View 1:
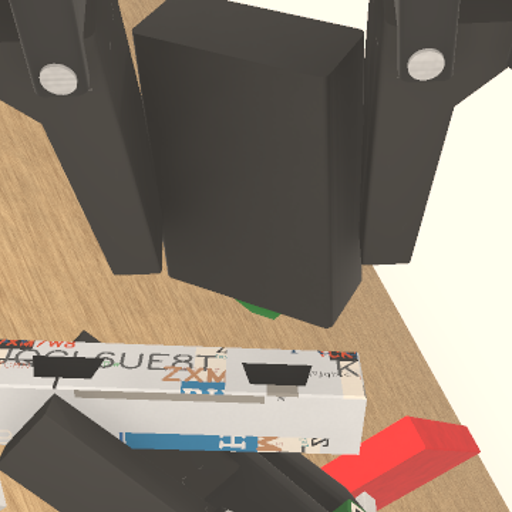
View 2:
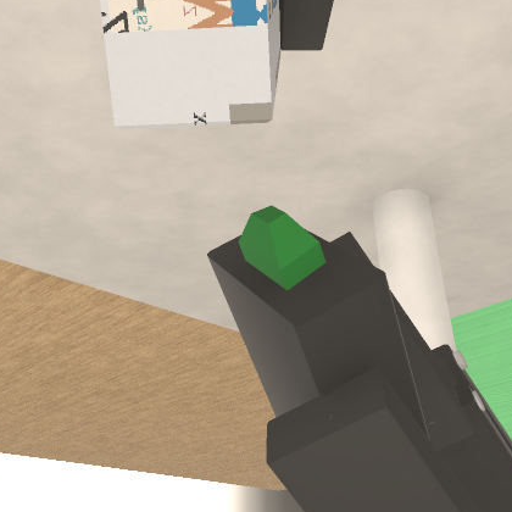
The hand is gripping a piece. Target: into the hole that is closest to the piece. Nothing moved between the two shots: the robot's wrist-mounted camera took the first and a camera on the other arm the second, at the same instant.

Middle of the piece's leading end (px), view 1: (266, 310)
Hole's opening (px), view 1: (277, 374)
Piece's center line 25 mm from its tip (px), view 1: (259, 209)
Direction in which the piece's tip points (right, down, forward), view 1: [0.03, 0.60, 0.80]
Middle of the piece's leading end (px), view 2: (269, 213)
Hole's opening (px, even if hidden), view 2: (221, 98)
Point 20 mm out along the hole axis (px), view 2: (230, 226)
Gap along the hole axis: 19.2 mm
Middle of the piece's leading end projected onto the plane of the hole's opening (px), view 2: (262, 92)
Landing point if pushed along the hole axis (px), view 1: (262, 388)
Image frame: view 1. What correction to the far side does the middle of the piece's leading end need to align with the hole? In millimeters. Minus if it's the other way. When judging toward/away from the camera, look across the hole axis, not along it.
+6.0
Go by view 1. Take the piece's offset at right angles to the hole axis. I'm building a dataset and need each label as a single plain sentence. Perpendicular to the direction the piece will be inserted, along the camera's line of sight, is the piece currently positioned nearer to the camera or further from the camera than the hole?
It is positioned nearer to the camera.
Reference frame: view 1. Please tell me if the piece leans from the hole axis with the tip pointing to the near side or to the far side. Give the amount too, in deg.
15 degrees to the far side
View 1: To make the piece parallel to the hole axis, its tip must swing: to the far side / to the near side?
Near side
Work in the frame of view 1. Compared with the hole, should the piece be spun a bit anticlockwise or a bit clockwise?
anticlockwise
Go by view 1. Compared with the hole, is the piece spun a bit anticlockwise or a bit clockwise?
clockwise
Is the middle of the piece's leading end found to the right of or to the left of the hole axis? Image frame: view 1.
Left
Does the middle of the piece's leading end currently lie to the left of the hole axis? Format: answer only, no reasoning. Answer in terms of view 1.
Yes
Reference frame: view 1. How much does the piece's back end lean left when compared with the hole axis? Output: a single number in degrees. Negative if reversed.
+5
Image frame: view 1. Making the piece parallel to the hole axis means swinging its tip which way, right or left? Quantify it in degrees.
5 degrees left
